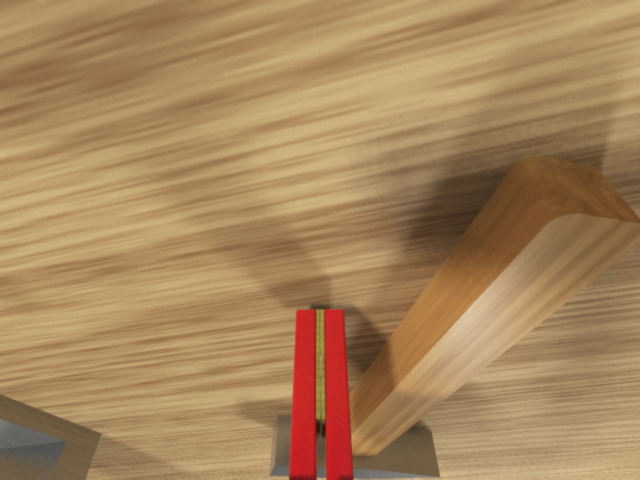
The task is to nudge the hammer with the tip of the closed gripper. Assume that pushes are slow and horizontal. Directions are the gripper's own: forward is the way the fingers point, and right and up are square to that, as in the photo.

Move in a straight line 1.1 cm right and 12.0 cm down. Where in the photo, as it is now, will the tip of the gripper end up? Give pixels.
[340, 435]

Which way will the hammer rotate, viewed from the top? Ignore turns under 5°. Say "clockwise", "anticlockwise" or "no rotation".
no rotation
